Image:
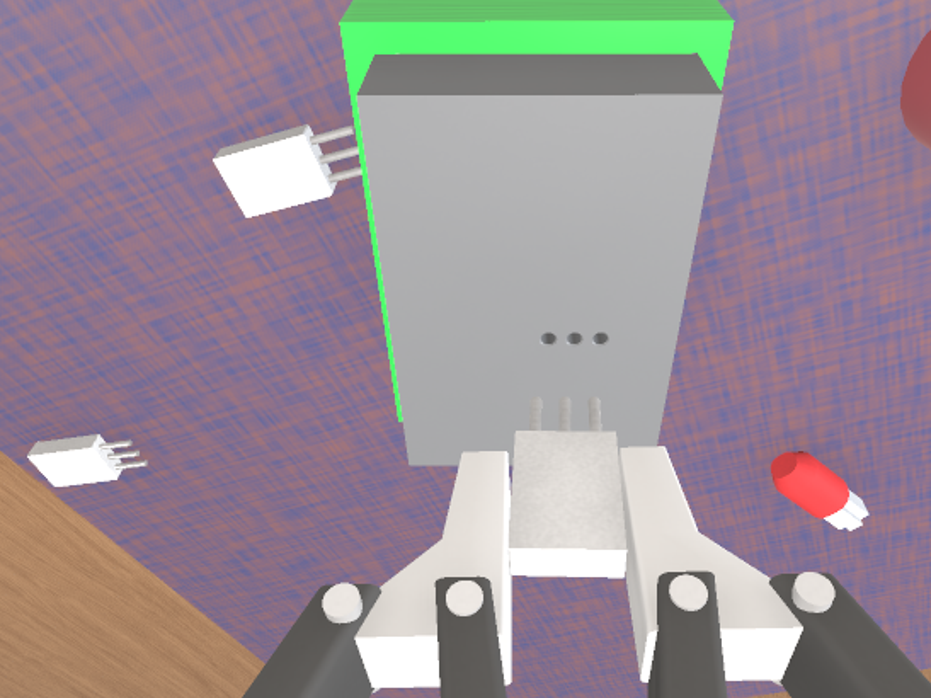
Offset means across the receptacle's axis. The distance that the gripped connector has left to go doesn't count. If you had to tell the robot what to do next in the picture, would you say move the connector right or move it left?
I'd say move it right.
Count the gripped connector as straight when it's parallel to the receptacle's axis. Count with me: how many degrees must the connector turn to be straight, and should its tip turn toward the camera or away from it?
3 degrees, toward the camera.
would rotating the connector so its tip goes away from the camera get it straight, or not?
no
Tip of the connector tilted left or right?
Right
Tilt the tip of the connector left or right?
Left
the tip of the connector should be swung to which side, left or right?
left
